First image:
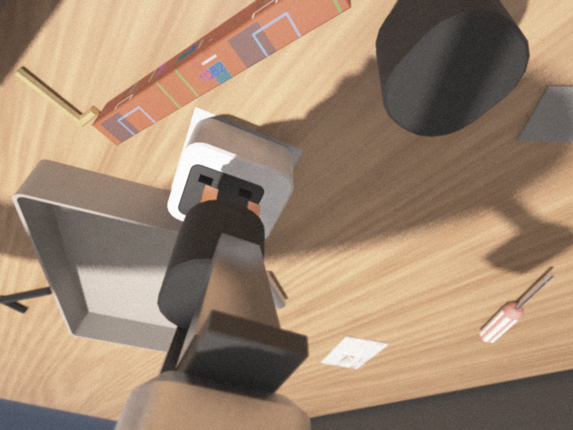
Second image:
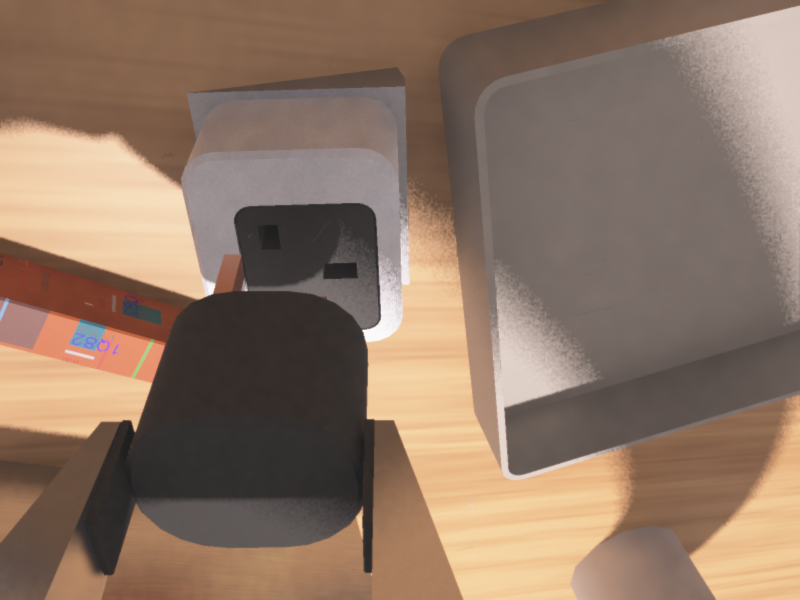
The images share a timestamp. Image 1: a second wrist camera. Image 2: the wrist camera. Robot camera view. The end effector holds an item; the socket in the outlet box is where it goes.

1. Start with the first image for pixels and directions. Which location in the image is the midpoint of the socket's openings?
[220, 200]

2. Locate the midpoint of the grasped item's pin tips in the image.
[225, 211]

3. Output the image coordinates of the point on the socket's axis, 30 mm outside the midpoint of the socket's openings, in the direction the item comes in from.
[212, 236]

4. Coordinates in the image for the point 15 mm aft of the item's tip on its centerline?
[222, 231]

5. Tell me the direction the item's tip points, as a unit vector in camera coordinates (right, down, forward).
[-0.02, -0.62, 0.79]

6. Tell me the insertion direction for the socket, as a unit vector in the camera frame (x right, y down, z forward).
[-0.02, -0.61, 0.79]

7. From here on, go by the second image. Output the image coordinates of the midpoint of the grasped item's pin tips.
[279, 301]

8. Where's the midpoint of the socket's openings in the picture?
[311, 271]

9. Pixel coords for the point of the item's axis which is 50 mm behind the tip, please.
[251, 462]

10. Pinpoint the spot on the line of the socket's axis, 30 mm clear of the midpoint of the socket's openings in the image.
[301, 348]

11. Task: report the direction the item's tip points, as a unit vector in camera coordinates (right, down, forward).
[-0.02, -0.61, 0.79]

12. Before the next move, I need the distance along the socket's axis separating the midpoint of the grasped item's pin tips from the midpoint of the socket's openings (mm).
16.0 mm

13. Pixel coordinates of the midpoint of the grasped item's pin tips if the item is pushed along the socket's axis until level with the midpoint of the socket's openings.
[286, 263]

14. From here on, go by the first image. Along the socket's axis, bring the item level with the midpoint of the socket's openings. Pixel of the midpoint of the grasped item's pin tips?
[229, 193]

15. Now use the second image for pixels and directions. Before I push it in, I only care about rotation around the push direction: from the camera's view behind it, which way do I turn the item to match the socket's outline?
Counterclockwise

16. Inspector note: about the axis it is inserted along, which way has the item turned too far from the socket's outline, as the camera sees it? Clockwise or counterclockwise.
clockwise

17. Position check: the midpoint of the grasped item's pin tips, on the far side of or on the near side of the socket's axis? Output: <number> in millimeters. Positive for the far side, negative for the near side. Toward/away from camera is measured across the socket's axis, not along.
-1.4
